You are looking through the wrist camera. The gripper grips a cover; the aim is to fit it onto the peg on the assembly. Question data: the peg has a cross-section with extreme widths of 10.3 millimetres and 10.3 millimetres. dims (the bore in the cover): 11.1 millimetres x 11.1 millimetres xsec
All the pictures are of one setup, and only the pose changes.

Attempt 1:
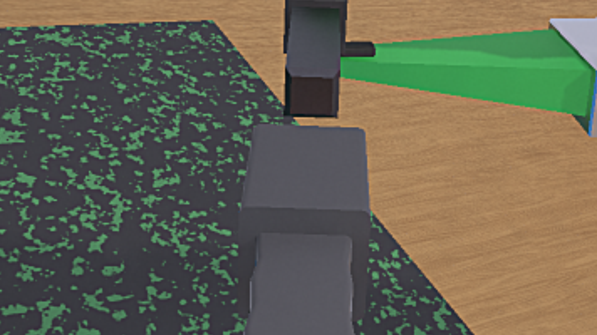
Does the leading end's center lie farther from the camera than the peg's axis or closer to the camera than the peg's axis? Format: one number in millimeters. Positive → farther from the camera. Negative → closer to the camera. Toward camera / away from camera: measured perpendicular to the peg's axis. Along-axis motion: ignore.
0.0
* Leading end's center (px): [307, 174]
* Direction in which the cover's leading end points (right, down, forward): [-0.01, -0.29, 0.96]

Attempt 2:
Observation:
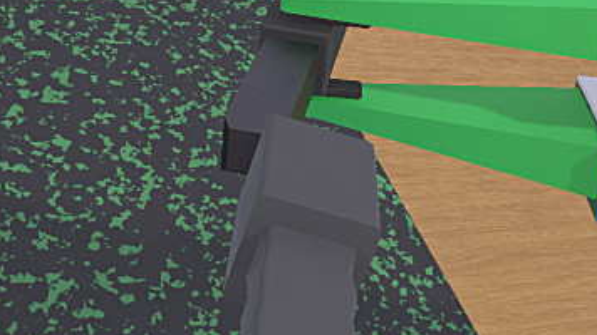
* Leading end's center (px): [305, 174]
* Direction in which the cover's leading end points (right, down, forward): [-0.01, -0.29, 0.96]
